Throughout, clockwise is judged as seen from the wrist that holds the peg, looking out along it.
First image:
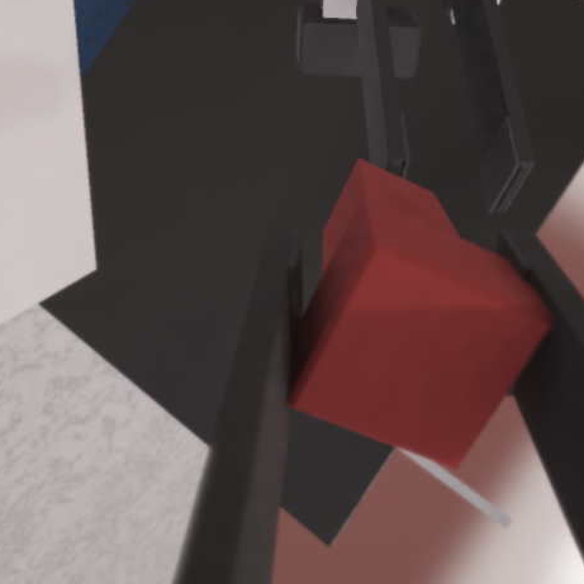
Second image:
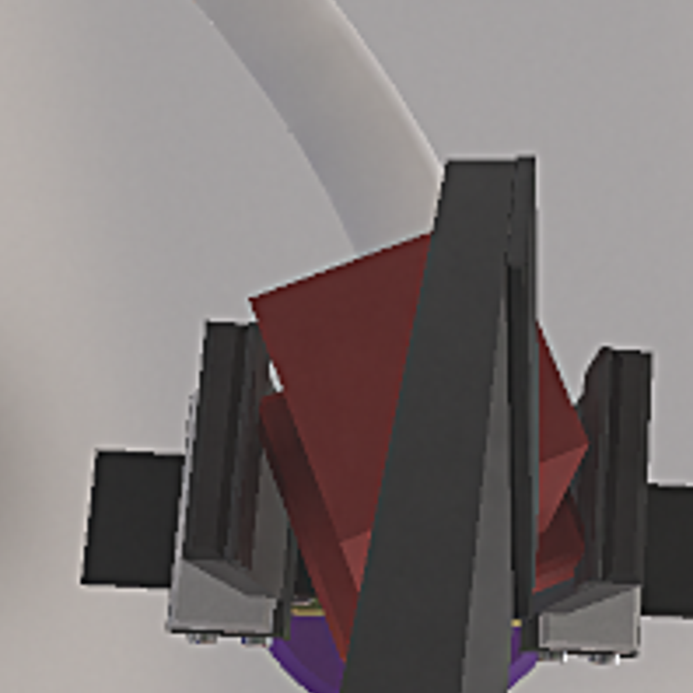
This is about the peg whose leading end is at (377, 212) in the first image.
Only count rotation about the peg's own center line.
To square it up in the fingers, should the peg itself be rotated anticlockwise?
Yes

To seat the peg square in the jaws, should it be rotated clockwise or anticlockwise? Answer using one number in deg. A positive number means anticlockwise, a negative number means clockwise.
+25.2
